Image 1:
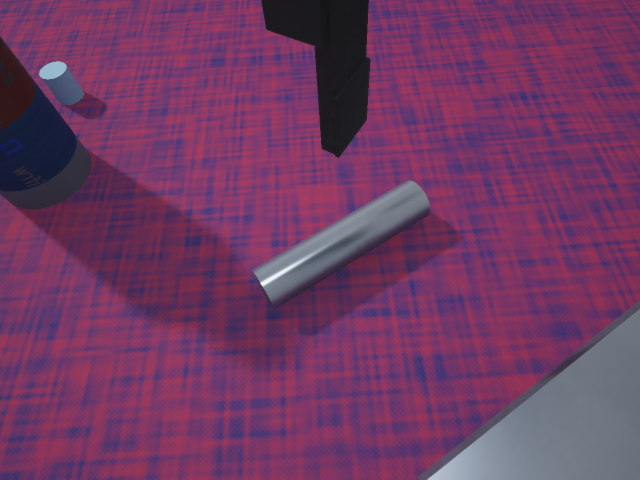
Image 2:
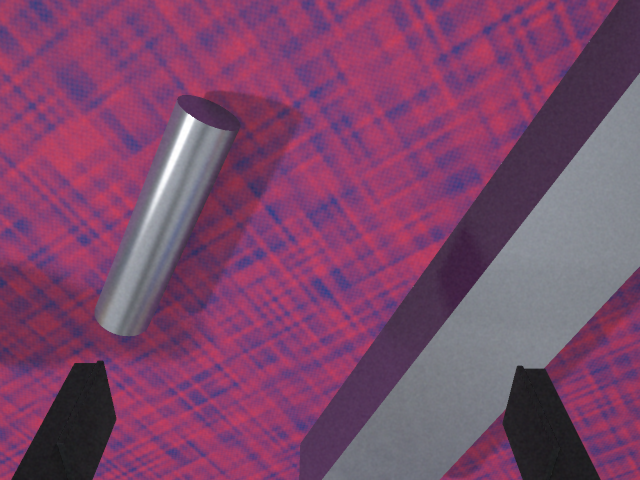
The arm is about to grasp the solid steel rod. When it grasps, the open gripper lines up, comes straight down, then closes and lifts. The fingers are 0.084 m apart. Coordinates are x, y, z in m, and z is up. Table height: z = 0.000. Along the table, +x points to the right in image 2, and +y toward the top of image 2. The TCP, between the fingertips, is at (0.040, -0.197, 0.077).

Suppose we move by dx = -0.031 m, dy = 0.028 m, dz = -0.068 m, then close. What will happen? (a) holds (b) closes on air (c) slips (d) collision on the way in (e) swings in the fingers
a

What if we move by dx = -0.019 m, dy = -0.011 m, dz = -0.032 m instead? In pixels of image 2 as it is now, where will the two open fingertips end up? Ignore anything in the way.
(86, 334) and (399, 338)
